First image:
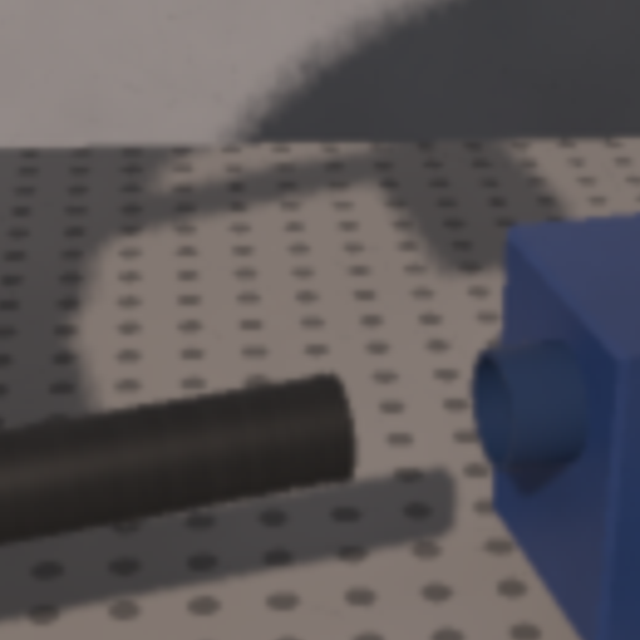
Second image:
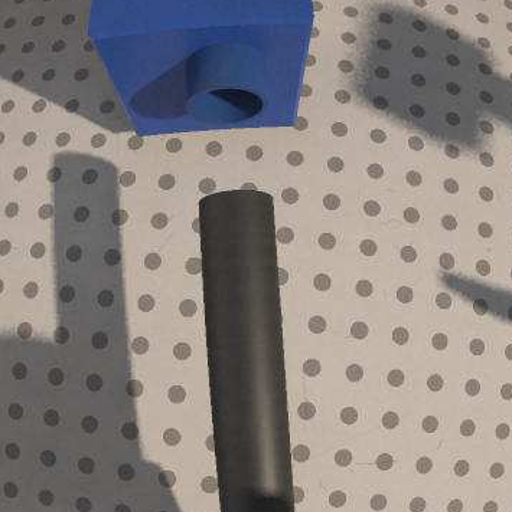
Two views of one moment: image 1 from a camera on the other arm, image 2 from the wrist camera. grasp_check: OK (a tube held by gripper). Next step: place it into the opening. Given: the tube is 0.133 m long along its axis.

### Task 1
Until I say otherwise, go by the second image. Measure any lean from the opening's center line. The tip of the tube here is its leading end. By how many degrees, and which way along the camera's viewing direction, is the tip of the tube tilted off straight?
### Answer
2° toward the camera
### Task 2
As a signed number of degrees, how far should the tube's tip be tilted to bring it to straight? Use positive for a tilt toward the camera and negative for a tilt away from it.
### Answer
-2°
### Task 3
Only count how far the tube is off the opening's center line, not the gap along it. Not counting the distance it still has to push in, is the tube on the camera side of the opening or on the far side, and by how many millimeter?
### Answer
On the camera side, 1.6 mm.
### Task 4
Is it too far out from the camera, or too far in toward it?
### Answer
Too far in toward the camera, 1.6 mm.
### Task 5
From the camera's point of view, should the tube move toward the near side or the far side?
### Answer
Toward the far side.
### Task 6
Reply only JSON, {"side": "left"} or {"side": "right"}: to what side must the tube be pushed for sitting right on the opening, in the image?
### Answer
{"side": "left"}
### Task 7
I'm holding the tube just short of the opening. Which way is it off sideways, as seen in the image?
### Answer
Right.
